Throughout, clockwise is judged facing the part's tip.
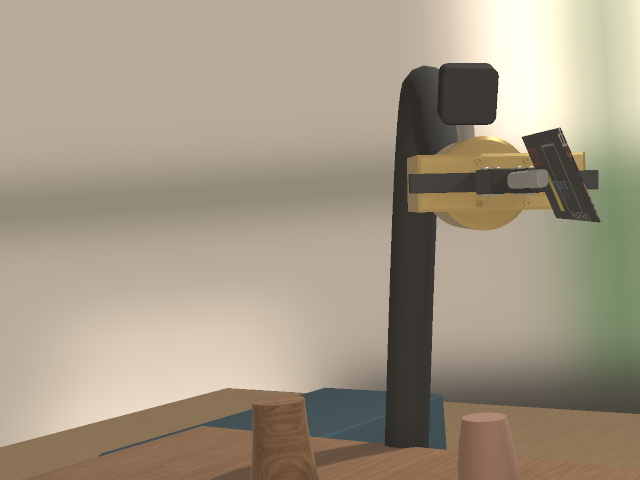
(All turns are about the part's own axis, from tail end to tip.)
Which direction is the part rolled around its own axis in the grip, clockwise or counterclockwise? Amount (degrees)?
Counterclockwise, 23°
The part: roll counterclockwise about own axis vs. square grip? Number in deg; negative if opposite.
23
